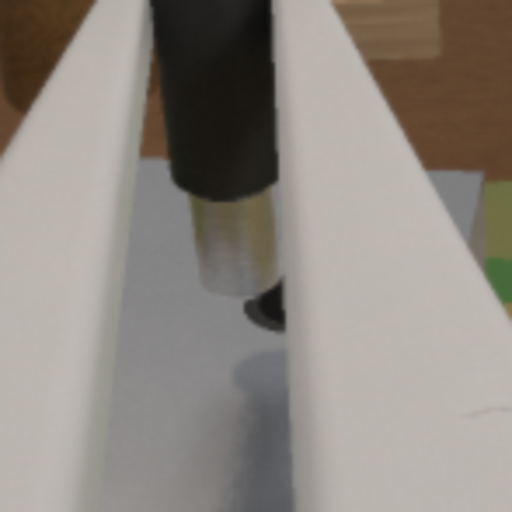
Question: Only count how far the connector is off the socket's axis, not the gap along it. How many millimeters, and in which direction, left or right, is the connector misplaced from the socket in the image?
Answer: 5.9 mm, left
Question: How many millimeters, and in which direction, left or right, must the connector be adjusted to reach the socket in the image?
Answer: 5.9 mm, right
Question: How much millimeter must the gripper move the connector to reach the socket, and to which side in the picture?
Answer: 5.9 mm to the right
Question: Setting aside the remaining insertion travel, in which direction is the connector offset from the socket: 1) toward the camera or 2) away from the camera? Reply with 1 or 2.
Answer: 1
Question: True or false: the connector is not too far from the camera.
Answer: True
